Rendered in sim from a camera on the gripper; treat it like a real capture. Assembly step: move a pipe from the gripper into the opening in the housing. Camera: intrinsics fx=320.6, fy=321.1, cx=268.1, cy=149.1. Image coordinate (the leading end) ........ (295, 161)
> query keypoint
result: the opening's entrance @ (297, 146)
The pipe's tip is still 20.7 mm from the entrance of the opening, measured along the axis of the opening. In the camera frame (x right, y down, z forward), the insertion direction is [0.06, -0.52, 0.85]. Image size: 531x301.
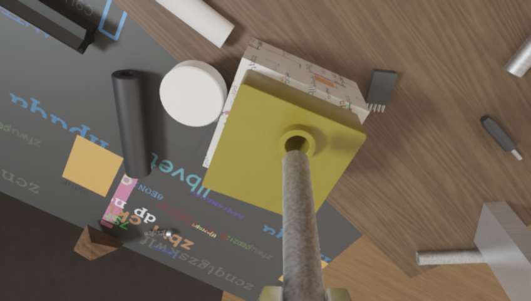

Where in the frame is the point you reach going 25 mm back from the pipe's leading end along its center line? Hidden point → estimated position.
(297, 191)

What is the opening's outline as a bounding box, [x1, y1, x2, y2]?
[284, 135, 309, 157]

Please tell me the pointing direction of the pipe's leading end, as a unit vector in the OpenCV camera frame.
[0.03, -0.56, 0.83]

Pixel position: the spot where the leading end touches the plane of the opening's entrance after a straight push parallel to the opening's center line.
(295, 142)

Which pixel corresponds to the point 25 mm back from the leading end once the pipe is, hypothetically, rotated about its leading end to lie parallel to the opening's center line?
(295, 190)

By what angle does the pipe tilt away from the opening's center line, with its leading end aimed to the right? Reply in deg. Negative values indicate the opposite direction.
-2

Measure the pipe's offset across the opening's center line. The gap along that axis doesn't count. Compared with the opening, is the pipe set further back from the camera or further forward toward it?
Further forward

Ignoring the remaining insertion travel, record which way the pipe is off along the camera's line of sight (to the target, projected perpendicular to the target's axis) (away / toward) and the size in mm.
Toward, 3.3 mm

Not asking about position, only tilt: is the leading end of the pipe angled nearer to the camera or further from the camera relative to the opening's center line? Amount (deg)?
nearer, 3°

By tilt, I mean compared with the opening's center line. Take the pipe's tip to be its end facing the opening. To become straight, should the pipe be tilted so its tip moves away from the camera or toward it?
It should be tilted so its tip moves away from the camera.

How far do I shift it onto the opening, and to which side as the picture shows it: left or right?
1.2 mm to the right

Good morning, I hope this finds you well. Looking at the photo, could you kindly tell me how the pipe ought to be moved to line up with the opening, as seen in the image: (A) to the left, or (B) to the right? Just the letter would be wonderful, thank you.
B

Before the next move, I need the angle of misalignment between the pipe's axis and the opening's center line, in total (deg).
3°
